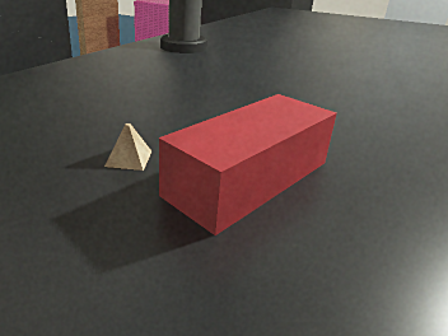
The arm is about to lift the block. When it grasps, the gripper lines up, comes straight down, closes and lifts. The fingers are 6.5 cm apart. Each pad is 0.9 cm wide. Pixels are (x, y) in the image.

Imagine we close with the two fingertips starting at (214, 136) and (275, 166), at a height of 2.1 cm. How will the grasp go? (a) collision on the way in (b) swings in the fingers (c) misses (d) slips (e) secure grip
a
